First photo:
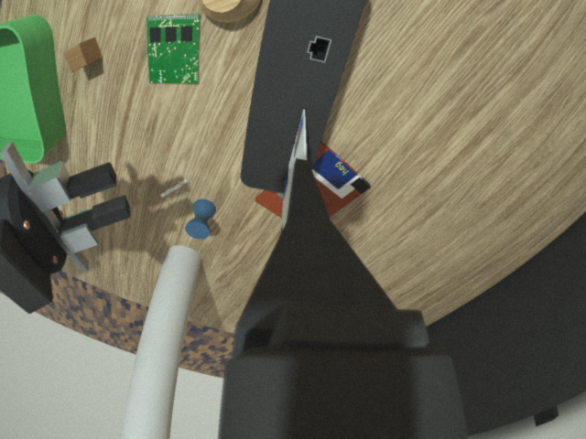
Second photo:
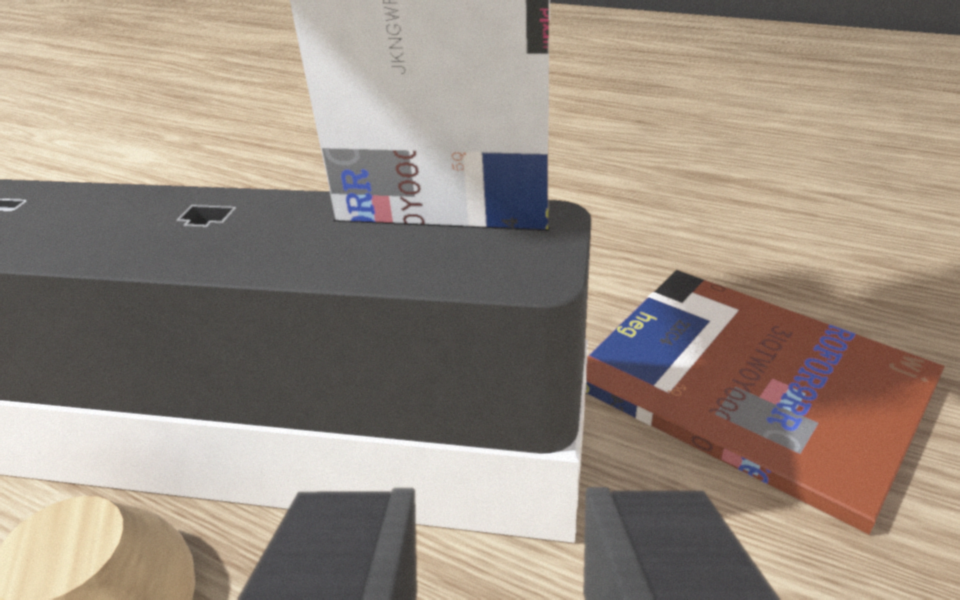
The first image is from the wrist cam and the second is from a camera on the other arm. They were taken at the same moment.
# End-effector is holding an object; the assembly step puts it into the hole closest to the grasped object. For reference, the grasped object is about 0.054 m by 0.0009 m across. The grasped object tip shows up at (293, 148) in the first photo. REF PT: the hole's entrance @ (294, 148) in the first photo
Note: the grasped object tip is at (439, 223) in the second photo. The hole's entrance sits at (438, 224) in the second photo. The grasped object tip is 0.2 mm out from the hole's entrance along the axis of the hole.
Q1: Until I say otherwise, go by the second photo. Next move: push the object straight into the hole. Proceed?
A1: Yes. It's lined up and straight, so slide it straight in.

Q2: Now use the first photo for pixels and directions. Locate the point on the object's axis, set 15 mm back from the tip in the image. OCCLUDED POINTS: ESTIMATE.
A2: (293, 161)

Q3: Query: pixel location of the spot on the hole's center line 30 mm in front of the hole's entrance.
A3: (293, 176)

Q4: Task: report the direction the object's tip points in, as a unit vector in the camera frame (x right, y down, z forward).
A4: [0.02, -0.70, 0.71]

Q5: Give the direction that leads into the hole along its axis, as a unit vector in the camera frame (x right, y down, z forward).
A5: [0.01, -0.70, 0.71]

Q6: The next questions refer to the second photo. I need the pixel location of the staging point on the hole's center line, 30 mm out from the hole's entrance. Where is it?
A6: (427, 108)

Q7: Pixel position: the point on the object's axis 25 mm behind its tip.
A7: (429, 129)

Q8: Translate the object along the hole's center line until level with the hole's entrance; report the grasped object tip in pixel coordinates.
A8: (439, 224)

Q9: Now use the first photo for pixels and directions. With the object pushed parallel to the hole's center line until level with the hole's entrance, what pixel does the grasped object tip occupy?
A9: (293, 148)
